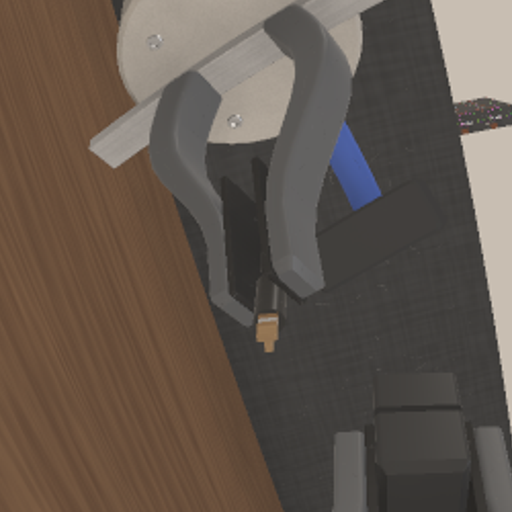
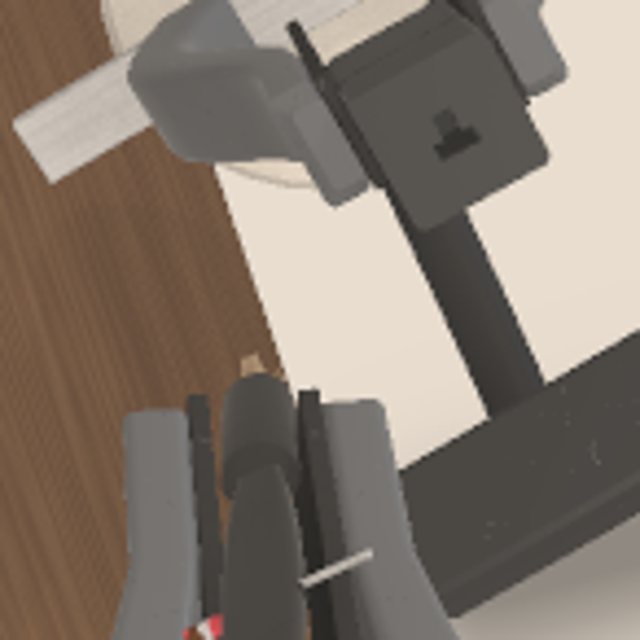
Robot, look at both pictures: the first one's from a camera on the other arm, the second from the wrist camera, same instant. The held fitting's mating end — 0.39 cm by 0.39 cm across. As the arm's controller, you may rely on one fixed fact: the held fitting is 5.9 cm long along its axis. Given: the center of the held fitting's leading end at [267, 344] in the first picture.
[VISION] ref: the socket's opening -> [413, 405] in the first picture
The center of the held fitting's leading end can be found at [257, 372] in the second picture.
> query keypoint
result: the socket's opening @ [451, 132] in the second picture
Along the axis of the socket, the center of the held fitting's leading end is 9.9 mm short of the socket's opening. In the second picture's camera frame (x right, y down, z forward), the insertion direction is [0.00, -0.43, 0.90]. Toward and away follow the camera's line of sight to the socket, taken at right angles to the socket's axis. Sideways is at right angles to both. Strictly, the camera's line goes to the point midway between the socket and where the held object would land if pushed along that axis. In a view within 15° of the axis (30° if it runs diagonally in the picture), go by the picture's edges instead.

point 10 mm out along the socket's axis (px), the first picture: [410, 372]
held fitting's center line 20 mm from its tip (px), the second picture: [259, 461]
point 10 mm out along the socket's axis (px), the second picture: [469, 156]
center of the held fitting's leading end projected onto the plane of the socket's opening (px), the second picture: [252, 337]
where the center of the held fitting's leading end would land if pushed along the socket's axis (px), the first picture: [263, 376]

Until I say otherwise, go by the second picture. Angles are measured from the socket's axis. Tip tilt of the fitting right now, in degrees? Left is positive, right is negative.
-3°

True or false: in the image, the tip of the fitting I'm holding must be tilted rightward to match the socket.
False

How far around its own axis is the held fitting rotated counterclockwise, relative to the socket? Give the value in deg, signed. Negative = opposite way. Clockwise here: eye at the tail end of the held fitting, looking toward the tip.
-3

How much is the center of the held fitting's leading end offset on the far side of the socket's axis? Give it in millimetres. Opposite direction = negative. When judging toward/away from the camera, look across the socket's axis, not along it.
12.5

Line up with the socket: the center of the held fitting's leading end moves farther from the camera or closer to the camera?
closer

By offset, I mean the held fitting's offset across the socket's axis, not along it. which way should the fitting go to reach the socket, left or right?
right

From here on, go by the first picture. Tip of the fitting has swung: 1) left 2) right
2

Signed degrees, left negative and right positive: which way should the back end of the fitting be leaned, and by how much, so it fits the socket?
+2°
